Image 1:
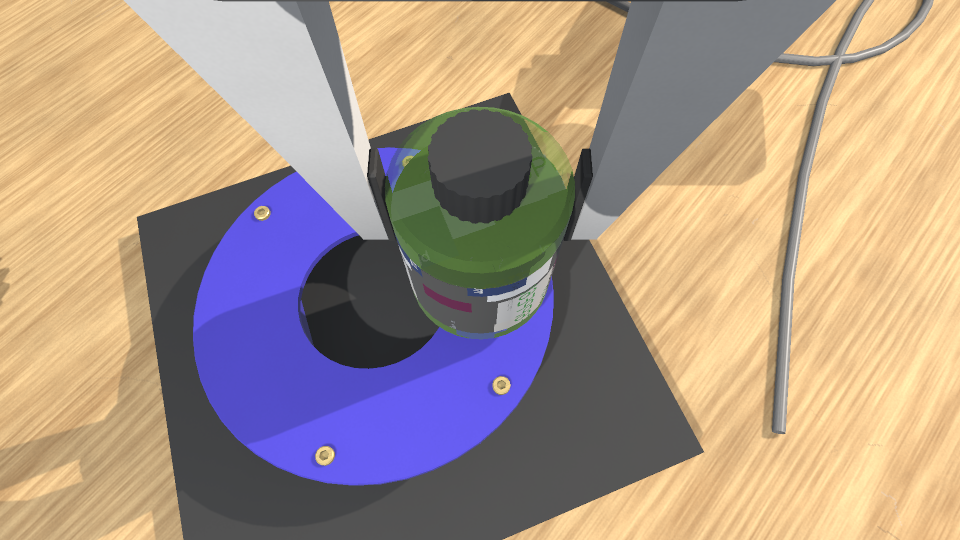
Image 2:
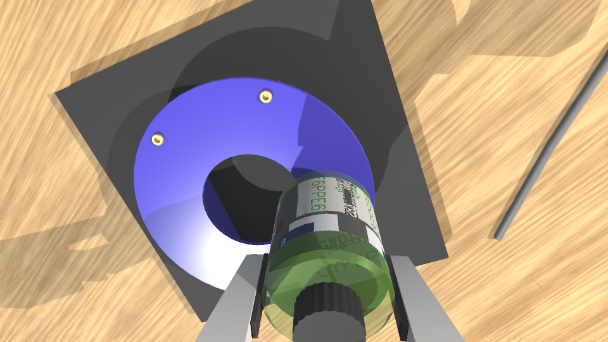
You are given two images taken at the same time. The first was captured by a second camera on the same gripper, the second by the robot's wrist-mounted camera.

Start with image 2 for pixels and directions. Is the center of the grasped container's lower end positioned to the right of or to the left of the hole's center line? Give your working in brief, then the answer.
Leading end at (324, 210), hole at (252, 202)
Gap along the axis ≈ 10.3 mm
Pushed straight in, it lands at (325, 200)
Its miss has a component of 70.1 px to the right
Scale that way ≈ 1.92 px/mm
Offset = 70.1 / 1.92 = 36.5 mm
Final answer: Right

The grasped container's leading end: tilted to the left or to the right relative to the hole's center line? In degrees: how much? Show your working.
Leading end at (324, 210)
50 mm back along its center line: (327, 283)
If it were straight, that would be at (321, 276)
The difference has a component of 7.8 px to the right
At about 2.72 px/mm, that's 7.8 / 2.72 = 2.9 mm
Its tail end leans asin(2.9 / 50) = 3° that way, so its leading end points to the left
Final answer: 3° left

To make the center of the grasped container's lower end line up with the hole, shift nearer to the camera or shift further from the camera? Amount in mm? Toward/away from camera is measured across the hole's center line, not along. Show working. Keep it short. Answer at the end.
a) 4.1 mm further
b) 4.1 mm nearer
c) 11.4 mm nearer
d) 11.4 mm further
Image 2: leading end at (324, 210), hole at (252, 202)
Image 1: leading end at (480, 274), hole at (373, 294)
Let g be the gap along the axis, d the offset away from image 2's camera, and s the offset to the right in image 2
s ≈ 36.6 mm
In image 2 it looks -10.3 mm out along the axis: 0.51 g + 0.85 d - 0.16 s = -10.3
In image 1 it looks -10.9 mm out along the axis: 0.44 g - 0.64 d - 0.62 s = -10.9
Solving: g = 10.2 mm, d = -11.4 mm
Final answer: d

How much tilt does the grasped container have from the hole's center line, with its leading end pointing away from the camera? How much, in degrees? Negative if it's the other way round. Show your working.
Leading end at (324, 210)
50 mm back along its center line: (327, 283)
If it were straight, that would be at (321, 276)
The difference has a component of 5.2 px further from the camera
At about 2.22 px/mm, that's 5.2 / 2.22 = 2.3 mm
Its tail end leans asin(2.3 / 50) = 3° that way, so its leading end points nearer to the camera
Final answer: -3
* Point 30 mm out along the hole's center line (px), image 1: (352, 256)
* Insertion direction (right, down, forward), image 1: [0.04, 0.43, 0.90]
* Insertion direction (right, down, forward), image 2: [0.08, -0.39, 0.92]
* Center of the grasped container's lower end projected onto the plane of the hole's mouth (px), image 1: (481, 286)
